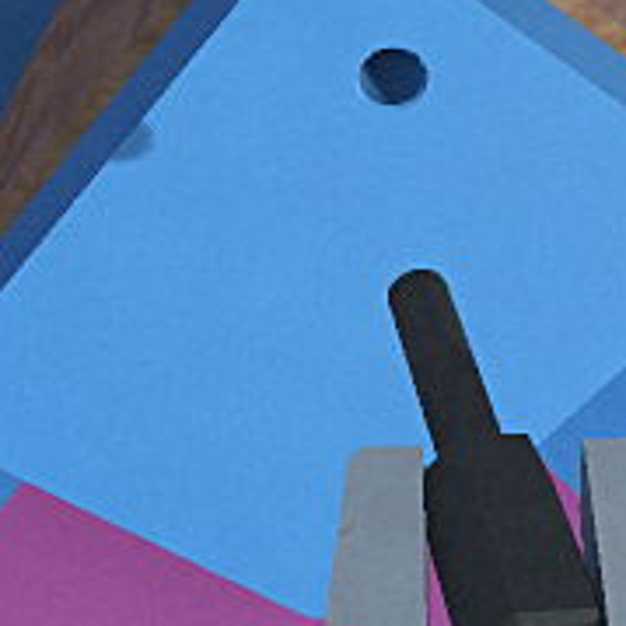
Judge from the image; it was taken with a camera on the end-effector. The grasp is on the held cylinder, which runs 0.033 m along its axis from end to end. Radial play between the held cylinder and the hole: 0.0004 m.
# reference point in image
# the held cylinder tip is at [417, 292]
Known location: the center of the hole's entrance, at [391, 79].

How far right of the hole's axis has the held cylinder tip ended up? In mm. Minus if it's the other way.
0.1
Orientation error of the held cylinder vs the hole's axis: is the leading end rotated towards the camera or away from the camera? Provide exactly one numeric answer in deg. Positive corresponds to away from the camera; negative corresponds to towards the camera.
1
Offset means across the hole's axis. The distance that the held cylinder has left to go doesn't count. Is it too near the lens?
No
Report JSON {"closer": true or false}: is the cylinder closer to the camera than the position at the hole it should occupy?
{"closer": false}
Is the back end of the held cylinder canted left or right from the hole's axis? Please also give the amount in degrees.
right, 8°
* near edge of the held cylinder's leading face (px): [414, 267]
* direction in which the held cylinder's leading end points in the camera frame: [-0.20, -0.58, 0.79]
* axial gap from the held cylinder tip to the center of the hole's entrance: 21.0 mm
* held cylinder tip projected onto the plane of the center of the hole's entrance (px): [398, 120]
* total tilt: 8°
